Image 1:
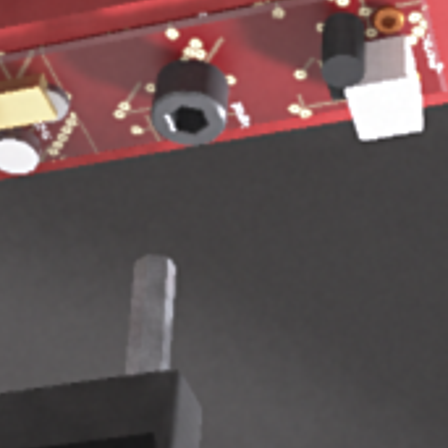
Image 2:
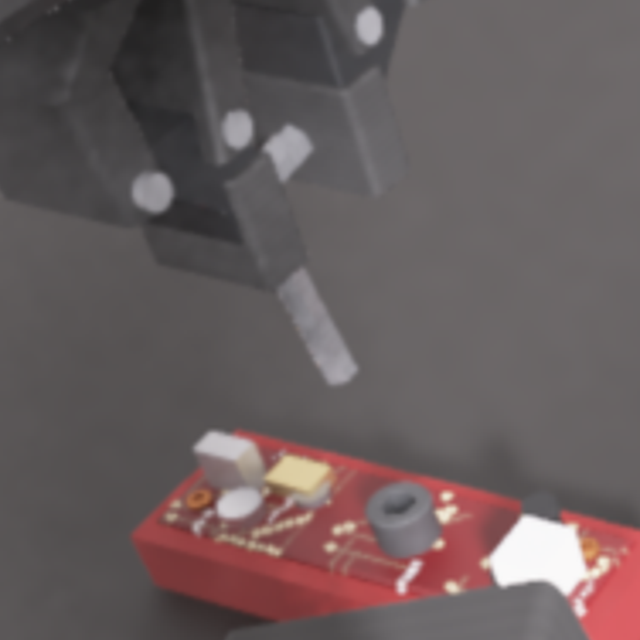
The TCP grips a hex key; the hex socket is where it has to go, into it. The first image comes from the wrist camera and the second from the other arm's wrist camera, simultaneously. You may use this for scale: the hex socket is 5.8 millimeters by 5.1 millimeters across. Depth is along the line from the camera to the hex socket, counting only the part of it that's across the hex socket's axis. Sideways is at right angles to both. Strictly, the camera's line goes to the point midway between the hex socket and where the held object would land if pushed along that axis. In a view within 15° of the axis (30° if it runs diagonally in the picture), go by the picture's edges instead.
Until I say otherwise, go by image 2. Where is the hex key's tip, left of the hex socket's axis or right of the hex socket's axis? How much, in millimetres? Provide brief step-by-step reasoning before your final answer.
Tip at [341, 373], hex socket at [397, 502]
Gap along the axis ≈ 25.6 mm
Pushed straight in, it lands at [389, 499]
Its miss has a component of 6.5 px left
Scale that way ≈ 6.44 px/mm
Offset = 6.5 / 6.44 = 1.0 mm
Final answer: Left, 1.0 mm
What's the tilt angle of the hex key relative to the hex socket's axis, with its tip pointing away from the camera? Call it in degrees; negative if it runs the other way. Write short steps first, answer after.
If it were straight, the hex key would be seen about 55° from end-on
It's seen about 51° from end-on
Its tail end leans 55 - 51 = 4° towards the camera, so its tip points away from the camera
Final answer: 4
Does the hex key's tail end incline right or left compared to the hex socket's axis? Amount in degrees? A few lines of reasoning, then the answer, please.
Tip at [341, 373]
10 mm back along its center line: [315, 326]
If it were straight, that would be at [320, 320]
The difference has a component of 6.9 px left
At about 7.06 px/mm, that's 6.9 / 7.06 = 1.0 mm
Its tail end leans asin(1.0 / 10) = 6° that way, so its tip points right
Final answer: Left, 6 degrees
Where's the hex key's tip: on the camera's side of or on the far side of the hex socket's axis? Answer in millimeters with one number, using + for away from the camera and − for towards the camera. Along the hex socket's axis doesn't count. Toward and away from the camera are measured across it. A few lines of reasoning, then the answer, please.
Image 2: tip at [341, 373], hex socket at [397, 502]
Image 1: tip at [155, 262], hex socket at [187, 120]
Let g be the gap along the axis, d the offset away from image 2's camera, and s the offset to the right in image 2
s ≈ -1.0 mm
In image 2 it looks 21.0 mm out along the axis: 0.78 g + 0.63 d = 21.0
In image 1 it looks -1.8 mm across the axis (right is positive): -0.95 d + 0.31 s = -1.8
Solving: g = 25.7 mm, d = 1.6 mm
Final answer: 1.6
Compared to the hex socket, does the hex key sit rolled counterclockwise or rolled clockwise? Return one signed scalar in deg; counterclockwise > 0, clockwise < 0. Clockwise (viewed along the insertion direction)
-1
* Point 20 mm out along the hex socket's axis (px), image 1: [174, 228]
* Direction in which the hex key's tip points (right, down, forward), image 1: [-0.02, -0.81, 0.58]
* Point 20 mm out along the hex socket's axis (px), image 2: [361, 406]
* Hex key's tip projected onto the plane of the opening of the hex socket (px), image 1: [174, 121]
